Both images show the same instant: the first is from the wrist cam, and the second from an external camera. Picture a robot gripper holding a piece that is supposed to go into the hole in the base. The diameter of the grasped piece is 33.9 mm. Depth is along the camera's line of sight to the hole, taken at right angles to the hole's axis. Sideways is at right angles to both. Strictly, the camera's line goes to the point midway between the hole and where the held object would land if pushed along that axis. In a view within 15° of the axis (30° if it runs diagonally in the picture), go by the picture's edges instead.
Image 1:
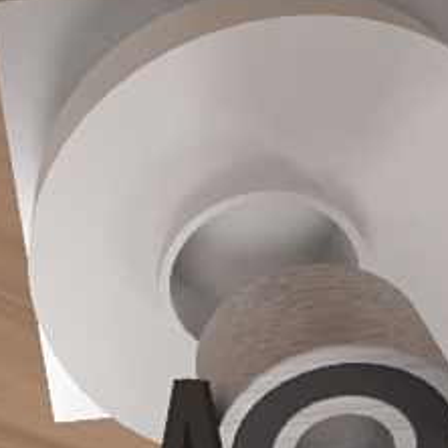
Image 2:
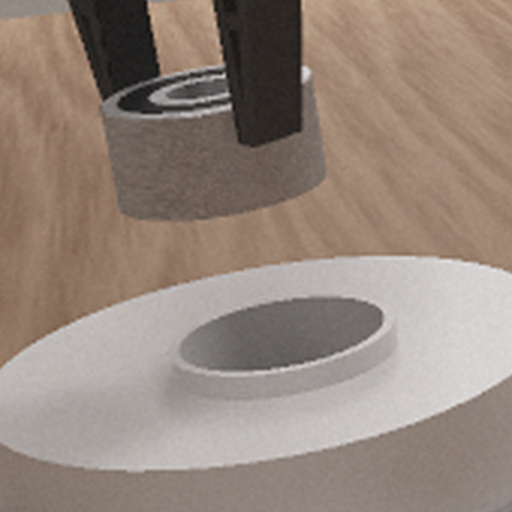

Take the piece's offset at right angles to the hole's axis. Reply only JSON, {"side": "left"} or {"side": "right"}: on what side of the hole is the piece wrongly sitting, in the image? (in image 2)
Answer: {"side": "left"}

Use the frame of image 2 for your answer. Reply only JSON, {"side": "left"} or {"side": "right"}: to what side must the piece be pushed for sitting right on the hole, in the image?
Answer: {"side": "right"}

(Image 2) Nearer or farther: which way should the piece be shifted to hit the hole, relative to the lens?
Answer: Farther
